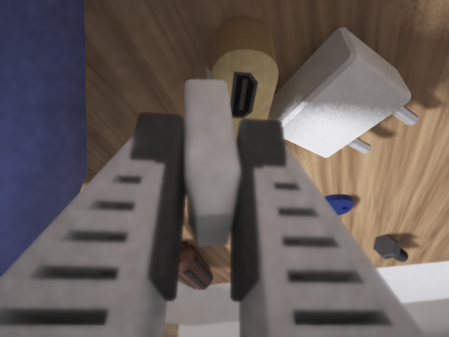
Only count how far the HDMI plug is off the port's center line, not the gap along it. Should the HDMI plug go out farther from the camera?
Yes
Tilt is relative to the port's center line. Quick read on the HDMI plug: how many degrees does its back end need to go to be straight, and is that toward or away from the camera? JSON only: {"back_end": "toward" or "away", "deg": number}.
{"back_end": "away", "deg": 2}
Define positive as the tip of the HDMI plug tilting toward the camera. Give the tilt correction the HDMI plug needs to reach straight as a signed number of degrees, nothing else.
2
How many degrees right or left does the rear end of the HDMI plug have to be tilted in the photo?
5° left.
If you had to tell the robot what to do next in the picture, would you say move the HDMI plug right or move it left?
I'd say move it right.
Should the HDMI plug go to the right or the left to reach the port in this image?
The right
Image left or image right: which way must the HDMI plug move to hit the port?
Image right
